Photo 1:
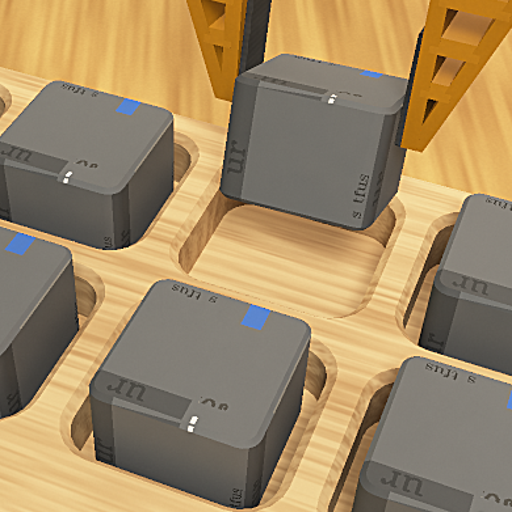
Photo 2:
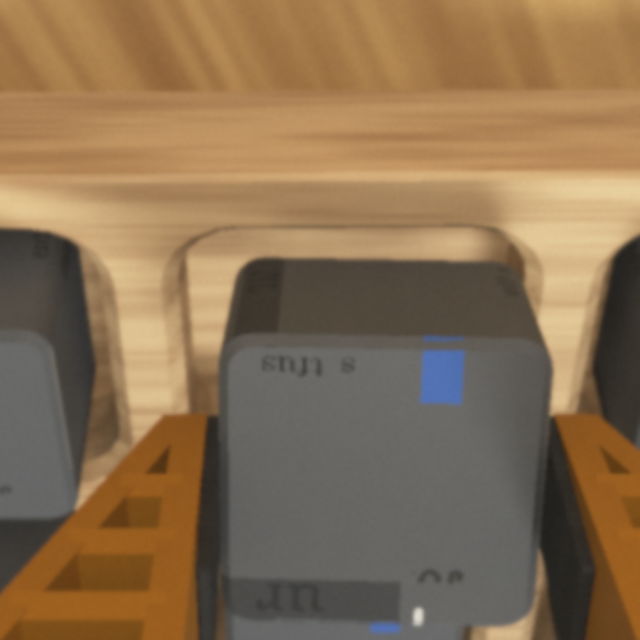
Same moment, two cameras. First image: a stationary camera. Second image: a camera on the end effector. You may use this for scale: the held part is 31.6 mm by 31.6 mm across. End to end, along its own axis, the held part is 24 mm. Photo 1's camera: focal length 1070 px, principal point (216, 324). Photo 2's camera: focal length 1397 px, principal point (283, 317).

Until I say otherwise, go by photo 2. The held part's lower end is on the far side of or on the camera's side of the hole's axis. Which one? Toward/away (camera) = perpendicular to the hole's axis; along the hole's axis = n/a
Camera's side
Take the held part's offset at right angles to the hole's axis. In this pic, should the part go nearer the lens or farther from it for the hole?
Farther
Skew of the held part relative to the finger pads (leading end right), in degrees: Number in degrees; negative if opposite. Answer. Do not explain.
+2.0
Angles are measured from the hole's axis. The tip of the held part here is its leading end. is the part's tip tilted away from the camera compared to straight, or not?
yes
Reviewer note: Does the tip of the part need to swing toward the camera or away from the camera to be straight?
The tip needs to swing 22.1° toward the camera.
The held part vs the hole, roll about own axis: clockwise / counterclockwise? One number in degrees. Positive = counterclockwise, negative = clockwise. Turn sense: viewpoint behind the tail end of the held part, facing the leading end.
-0.4
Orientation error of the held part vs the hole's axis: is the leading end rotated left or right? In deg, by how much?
Right, 0.3°
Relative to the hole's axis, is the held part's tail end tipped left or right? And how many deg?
Left, 0.3°
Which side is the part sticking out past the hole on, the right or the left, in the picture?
right
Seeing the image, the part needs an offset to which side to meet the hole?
The left
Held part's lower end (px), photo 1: (310, 194)
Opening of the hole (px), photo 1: (290, 230)
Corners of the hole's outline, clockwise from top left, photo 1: (237, 153), (405, 199), (351, 320), (166, 263)
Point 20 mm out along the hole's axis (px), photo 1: (298, 155)
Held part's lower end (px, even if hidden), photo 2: (374, 388)
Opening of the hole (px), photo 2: (349, 365)
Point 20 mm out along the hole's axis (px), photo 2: (356, 495)
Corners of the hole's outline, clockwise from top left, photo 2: (173, 239), (535, 237), (499, 473), (192, 474)
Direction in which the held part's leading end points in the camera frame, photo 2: [0.03, -0.36, 0.93]
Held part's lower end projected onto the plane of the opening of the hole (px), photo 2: (371, 341)
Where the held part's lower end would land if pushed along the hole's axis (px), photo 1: (307, 221)
